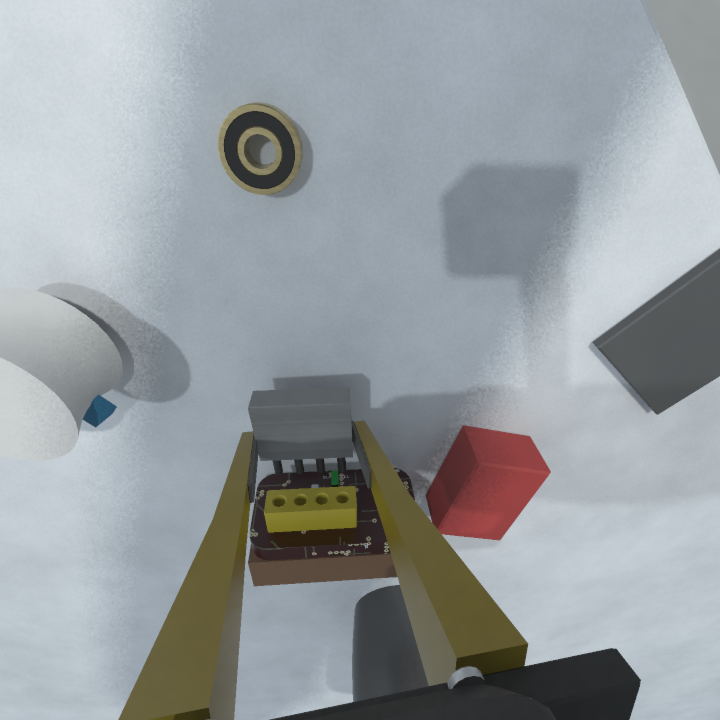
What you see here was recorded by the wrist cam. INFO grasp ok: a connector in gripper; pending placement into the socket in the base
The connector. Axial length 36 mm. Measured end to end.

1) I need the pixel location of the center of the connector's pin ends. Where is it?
[310, 470]

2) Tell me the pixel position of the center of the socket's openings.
[311, 499]

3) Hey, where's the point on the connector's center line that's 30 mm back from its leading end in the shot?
[301, 410]

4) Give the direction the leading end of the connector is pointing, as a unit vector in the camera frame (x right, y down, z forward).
[0.03, 0.83, 0.56]

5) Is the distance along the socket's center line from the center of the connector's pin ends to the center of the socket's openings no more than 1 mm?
No

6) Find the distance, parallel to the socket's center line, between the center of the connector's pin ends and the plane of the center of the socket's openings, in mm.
9.2 mm

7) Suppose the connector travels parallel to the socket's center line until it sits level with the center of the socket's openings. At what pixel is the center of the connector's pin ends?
[312, 486]

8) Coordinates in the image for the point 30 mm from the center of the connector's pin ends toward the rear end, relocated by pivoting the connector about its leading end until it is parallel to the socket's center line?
[305, 409]

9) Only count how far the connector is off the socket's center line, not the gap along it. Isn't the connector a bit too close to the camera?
No

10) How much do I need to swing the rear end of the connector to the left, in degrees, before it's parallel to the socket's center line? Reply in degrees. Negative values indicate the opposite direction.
-2

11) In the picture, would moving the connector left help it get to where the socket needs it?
Yes

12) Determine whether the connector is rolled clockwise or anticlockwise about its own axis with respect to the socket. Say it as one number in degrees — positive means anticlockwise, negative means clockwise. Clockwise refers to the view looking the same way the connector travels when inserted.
-3

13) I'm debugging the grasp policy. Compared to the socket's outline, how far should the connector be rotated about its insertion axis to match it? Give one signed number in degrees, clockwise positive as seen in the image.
-3°

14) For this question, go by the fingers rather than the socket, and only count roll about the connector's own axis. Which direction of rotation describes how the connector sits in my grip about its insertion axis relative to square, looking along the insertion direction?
Clockwise

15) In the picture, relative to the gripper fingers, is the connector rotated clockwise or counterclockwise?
It's rotated clockwise.
